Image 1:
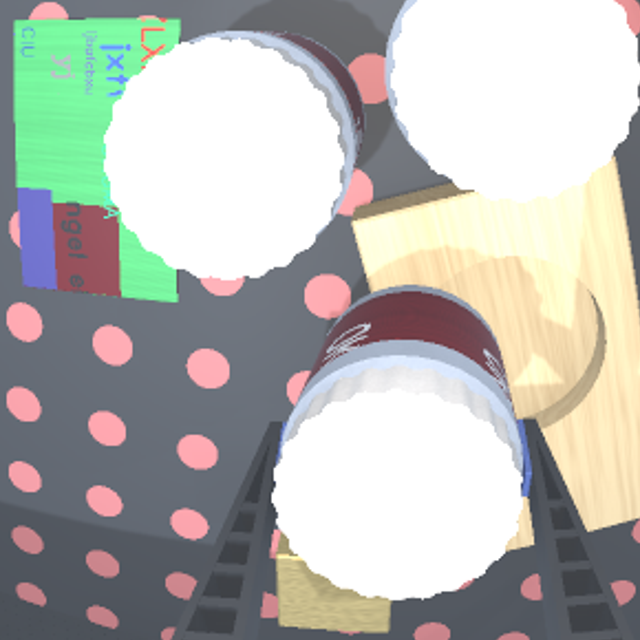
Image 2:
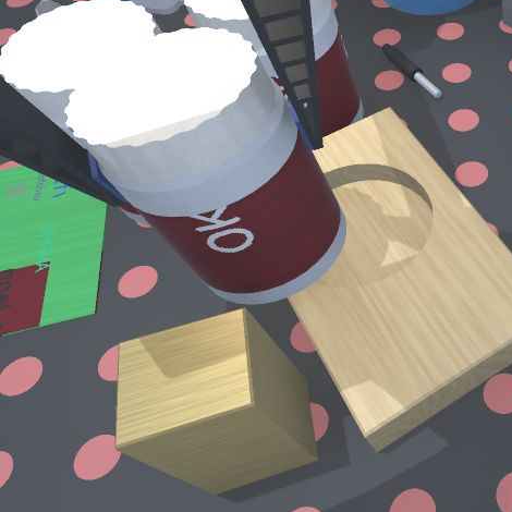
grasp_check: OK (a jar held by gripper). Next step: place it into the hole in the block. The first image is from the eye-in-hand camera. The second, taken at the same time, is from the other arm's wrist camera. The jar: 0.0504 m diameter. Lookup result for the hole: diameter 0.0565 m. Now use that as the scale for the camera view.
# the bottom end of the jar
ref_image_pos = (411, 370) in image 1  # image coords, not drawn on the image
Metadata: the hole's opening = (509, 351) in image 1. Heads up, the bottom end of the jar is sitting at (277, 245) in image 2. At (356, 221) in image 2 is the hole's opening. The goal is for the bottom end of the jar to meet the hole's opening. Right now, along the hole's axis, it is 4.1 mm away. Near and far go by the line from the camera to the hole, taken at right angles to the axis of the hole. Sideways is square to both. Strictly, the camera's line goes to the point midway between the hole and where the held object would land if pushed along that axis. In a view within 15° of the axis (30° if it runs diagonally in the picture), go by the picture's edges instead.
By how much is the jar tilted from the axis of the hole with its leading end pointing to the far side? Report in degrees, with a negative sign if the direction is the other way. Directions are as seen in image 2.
-5.1
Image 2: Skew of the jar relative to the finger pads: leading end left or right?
Right
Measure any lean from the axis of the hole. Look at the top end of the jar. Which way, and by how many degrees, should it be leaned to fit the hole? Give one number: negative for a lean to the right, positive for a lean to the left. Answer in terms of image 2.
-2.2°
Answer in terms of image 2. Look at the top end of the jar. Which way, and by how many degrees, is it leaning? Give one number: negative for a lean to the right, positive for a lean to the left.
+2.2°
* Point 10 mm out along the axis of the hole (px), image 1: (515, 367)
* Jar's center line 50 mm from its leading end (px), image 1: (402, 455)
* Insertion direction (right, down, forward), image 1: [0.08, -0.26, 0.96]
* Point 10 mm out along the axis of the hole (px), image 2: (349, 204)
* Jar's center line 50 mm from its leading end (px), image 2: (203, 139)
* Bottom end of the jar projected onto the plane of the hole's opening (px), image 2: (281, 252)
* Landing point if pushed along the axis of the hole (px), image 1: (411, 364)
